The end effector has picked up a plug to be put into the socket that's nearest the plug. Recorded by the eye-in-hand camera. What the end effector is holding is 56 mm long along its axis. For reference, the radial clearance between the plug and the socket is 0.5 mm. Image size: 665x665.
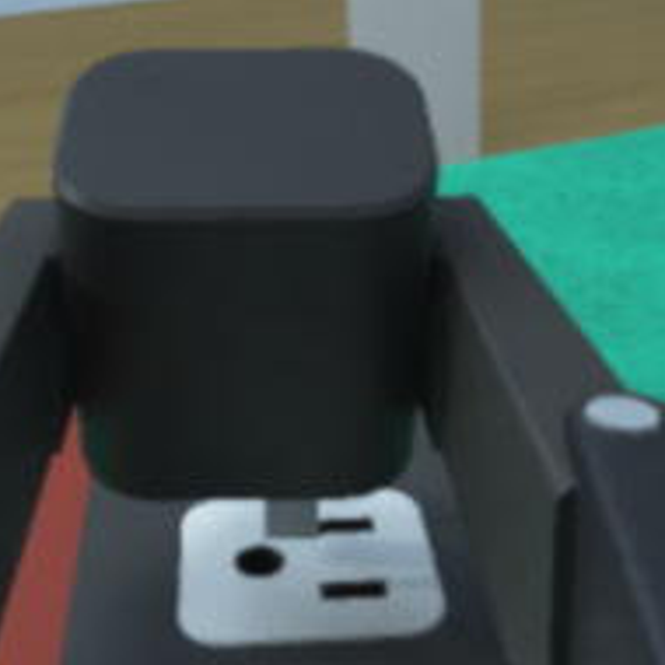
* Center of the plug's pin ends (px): x=247, y=491
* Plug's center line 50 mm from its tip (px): x=245, y=165
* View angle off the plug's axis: 39 degrees
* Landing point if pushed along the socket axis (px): x=250, y=556
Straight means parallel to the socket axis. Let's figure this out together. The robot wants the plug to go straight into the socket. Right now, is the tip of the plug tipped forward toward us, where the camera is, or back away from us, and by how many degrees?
Back away from us, 18 degrees.
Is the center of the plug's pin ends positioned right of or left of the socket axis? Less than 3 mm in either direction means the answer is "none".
Left
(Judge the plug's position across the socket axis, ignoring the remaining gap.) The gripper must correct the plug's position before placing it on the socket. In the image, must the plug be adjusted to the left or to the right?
To the right
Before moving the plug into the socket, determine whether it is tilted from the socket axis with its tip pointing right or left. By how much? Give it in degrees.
Left, 2 degrees
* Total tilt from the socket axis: 18 degrees
